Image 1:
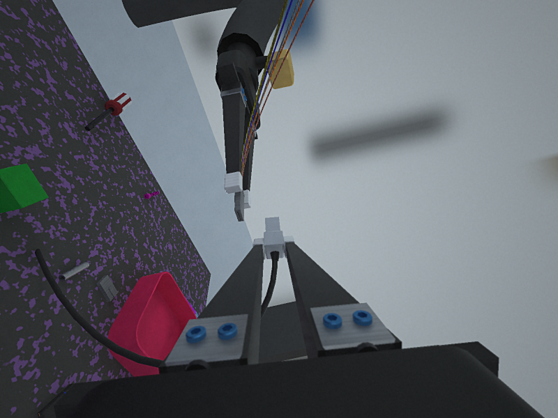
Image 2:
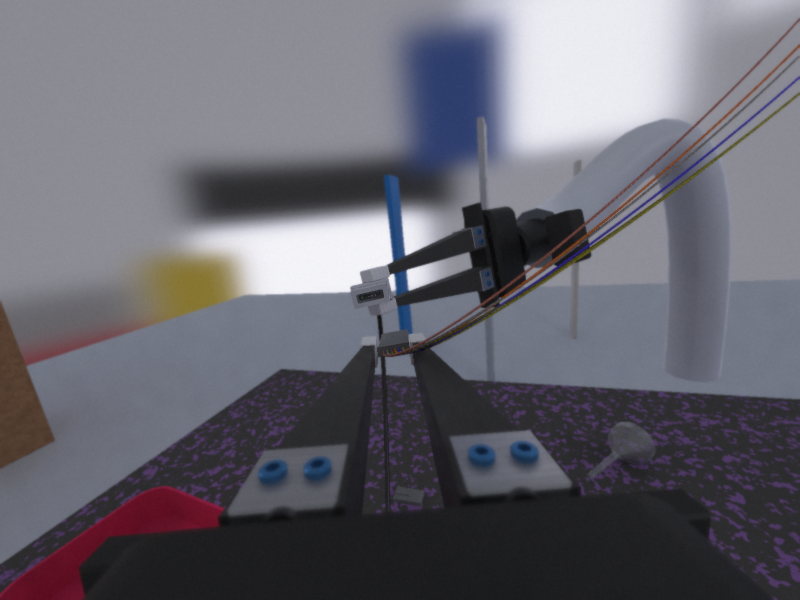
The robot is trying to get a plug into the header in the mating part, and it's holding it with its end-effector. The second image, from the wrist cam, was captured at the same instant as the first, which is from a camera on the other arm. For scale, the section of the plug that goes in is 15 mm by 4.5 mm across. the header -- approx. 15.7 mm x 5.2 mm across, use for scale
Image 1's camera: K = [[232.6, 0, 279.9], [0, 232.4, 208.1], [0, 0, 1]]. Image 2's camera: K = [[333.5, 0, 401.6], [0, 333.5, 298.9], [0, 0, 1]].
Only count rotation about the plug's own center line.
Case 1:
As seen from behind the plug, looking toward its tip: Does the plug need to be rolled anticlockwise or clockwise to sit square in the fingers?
Clockwise
